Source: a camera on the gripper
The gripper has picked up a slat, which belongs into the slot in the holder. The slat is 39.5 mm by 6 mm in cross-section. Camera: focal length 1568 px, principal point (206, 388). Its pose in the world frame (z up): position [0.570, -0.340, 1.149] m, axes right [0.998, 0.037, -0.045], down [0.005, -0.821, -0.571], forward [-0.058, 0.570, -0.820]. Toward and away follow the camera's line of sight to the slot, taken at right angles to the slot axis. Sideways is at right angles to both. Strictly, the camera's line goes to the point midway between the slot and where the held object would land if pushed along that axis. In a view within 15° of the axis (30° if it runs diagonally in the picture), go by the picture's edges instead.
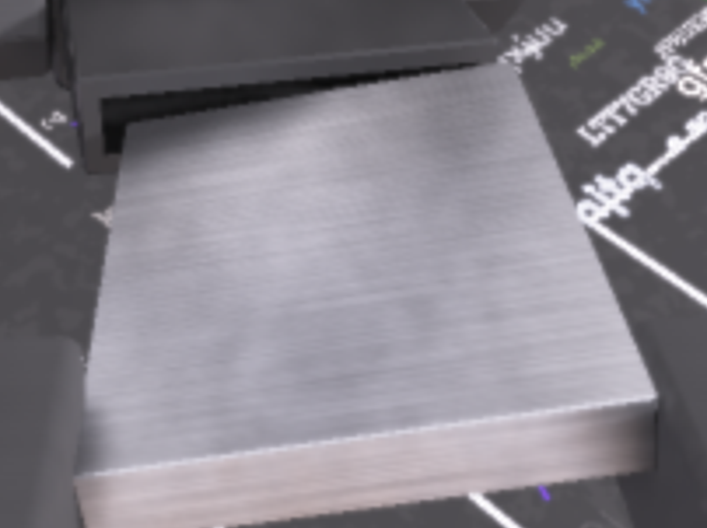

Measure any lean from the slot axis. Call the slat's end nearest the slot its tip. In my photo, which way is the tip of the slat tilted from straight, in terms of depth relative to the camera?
Away from the camera

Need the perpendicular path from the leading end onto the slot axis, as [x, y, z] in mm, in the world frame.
[-2.4, -0.4, 0.3]

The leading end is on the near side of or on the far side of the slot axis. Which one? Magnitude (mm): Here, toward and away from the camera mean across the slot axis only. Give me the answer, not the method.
1.1 mm to the far side

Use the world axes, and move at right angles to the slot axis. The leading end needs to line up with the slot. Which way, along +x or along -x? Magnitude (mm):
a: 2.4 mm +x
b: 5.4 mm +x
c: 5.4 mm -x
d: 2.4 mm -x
d

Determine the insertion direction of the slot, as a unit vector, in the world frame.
[-0.19, 0.91, -0.37]

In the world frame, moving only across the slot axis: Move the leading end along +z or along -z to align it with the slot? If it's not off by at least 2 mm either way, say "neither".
neither

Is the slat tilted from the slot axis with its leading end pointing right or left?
right

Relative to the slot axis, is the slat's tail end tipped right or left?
left

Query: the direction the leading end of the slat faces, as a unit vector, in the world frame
[-0.03, 0.91, -0.40]

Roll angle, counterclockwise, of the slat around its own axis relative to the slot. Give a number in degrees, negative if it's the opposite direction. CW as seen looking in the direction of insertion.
7.6

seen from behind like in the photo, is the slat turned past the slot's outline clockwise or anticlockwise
anticlockwise

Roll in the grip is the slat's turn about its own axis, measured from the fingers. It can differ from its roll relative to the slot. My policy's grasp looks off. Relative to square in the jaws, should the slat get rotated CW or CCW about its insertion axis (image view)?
CW

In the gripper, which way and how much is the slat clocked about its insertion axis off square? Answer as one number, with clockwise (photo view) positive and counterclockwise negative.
-7.6°

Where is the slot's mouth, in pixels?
(291, 108)

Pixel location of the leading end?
(321, 119)

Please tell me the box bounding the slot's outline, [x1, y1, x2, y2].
[99, 61, 478, 155]

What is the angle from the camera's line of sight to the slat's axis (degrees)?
21.8

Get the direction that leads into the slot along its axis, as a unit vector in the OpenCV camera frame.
[-0.14, -0.54, 0.83]

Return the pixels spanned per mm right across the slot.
9.6

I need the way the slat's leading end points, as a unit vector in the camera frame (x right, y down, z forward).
[0.02, -0.52, 0.85]

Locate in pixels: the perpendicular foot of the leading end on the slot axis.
(297, 120)

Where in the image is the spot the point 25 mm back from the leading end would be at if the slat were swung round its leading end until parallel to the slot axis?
(377, 229)

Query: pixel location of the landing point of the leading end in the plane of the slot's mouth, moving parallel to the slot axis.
(314, 107)

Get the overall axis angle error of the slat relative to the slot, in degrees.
9.3
